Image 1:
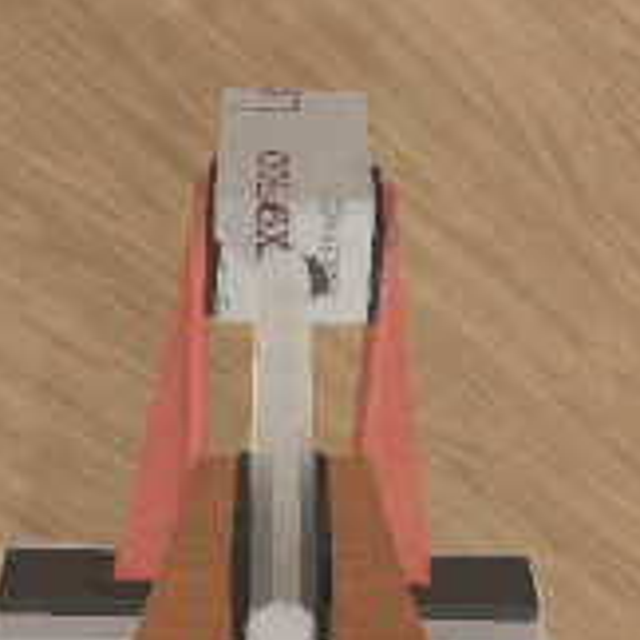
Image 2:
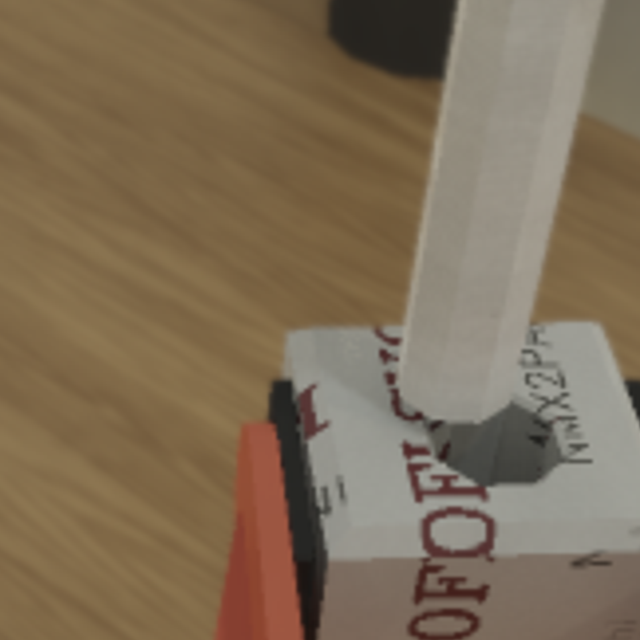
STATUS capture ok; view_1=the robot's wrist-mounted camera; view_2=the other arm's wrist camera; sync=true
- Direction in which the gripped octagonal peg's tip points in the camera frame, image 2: [-0.01, 0.72, 0.70]
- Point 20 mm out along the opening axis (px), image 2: (537, 251)
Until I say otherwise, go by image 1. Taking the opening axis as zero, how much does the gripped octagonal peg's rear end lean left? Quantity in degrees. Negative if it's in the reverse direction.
0
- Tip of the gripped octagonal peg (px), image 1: (282, 269)
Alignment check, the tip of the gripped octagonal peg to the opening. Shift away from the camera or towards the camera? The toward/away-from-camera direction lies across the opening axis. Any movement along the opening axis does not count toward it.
Away
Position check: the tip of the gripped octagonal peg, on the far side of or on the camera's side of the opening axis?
Camera's side
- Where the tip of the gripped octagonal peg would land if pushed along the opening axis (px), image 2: (449, 405)
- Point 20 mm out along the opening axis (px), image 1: (299, 347)
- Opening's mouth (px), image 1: (299, 280)
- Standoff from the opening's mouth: 2 mm
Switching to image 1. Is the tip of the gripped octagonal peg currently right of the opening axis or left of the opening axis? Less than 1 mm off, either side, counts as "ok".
Left
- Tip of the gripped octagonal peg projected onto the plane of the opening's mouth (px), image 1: (282, 262)
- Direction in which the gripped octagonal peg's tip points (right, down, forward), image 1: [-0.07, -0.63, 0.78]
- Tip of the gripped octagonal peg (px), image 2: (452, 387)
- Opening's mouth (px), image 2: (495, 436)
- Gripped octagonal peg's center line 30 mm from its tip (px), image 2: (512, 90)
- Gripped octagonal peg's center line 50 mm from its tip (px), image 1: (281, 456)
